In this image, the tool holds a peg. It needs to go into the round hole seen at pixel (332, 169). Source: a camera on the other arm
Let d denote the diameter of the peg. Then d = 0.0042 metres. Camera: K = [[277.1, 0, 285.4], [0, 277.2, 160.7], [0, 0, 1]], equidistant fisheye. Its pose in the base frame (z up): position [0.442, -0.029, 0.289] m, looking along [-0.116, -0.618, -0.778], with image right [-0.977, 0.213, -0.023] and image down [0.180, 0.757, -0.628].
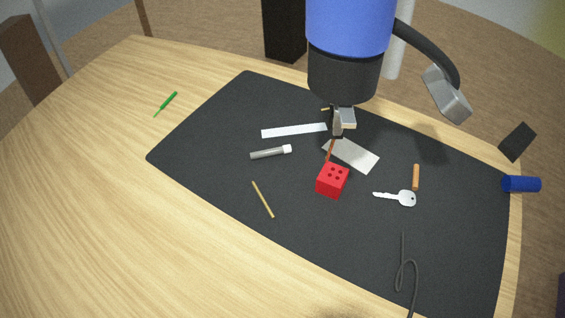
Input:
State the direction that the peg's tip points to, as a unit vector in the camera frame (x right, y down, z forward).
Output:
[-0.13, 0.66, 0.74]
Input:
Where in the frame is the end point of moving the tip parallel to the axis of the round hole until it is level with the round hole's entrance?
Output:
[325, 163]
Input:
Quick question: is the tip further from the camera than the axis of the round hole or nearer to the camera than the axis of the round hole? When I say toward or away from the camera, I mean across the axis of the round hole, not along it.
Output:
Further
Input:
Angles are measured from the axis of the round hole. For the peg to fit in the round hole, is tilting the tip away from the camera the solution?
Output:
Yes
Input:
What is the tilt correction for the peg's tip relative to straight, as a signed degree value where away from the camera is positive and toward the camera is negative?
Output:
+4°
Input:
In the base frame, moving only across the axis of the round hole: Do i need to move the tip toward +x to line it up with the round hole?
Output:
No
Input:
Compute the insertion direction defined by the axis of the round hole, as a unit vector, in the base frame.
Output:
[0.00, 0.00, -1.00]
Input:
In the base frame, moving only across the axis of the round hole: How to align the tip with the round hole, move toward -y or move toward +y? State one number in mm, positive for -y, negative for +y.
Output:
-10
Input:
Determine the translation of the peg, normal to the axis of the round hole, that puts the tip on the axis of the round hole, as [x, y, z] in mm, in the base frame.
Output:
[-5.9, 10.1, 0.0]
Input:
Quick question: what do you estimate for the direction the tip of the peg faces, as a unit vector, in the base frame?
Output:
[0.16, 0.01, -0.99]
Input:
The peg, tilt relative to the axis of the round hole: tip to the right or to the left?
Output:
Left
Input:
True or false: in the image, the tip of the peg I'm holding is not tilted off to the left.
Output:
False
